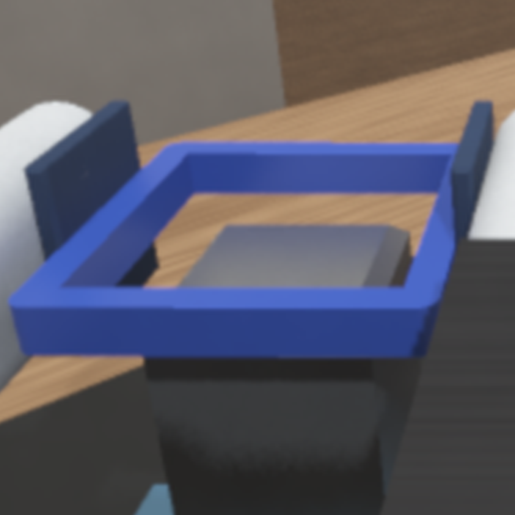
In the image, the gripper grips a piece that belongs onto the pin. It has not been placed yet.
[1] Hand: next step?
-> It's lined up and straight, so push it straight on.

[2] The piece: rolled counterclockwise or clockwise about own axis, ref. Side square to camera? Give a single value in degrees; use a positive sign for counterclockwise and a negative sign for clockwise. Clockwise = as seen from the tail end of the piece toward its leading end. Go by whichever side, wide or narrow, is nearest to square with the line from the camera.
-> -19

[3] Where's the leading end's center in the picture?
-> (287, 256)

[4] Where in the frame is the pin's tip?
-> (284, 263)

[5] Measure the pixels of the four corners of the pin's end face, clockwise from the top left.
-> (227, 224), (389, 224), (352, 308), (162, 308)

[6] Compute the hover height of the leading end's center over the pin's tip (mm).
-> 2

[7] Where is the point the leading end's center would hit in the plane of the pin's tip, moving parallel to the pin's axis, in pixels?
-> (288, 268)
